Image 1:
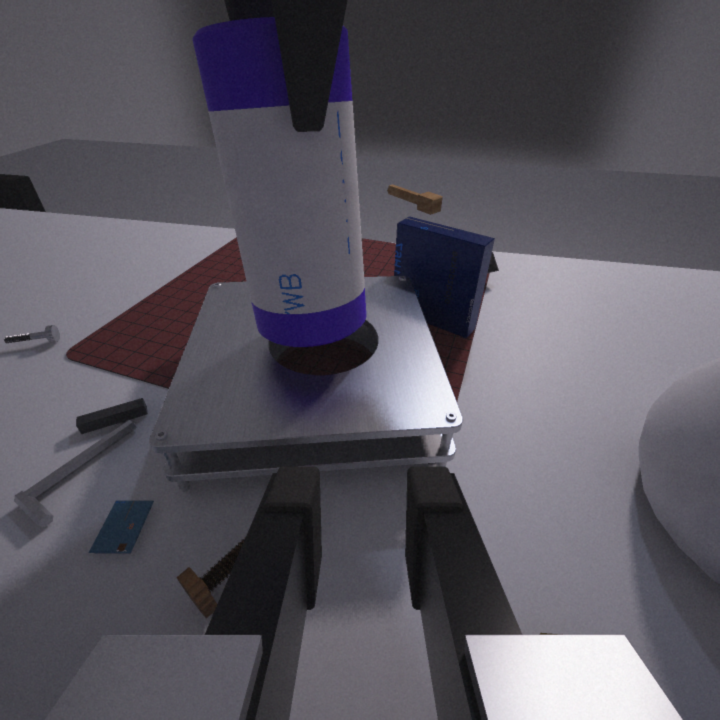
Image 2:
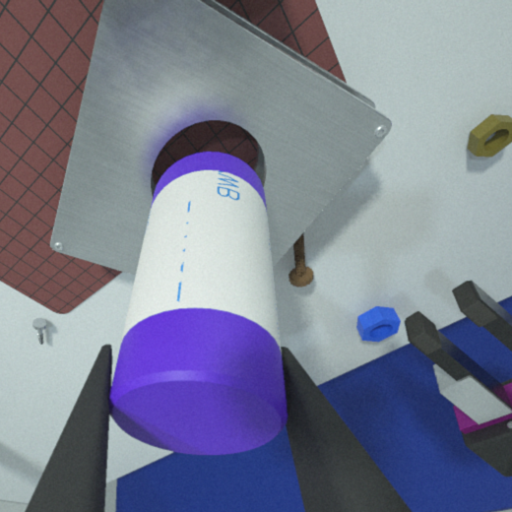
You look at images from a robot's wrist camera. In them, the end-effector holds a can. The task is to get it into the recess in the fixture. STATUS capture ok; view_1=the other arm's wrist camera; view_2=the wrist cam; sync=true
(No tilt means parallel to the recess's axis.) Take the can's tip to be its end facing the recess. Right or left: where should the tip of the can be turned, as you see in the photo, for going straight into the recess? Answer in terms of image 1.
left

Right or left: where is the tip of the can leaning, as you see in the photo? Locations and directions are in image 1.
right

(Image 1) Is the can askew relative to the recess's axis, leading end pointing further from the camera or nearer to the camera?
nearer

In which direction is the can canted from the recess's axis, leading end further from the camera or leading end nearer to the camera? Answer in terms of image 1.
nearer

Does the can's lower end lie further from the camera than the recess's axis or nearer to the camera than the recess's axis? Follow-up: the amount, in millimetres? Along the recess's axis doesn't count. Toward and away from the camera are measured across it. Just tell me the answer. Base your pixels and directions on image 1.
nearer, 1.3 mm
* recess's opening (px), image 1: (323, 338)
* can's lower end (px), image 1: (312, 321)
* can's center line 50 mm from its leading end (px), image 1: (299, 230)
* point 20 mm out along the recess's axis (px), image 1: (322, 309)
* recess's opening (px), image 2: (207, 183)
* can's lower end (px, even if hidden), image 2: (208, 207)
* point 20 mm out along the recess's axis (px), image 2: (212, 204)
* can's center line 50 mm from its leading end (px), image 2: (204, 269)
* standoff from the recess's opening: 13.7 mm
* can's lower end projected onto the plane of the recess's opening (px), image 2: (205, 193)
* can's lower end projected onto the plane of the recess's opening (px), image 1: (314, 340)

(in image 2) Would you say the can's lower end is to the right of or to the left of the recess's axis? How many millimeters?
left, 2.3 mm
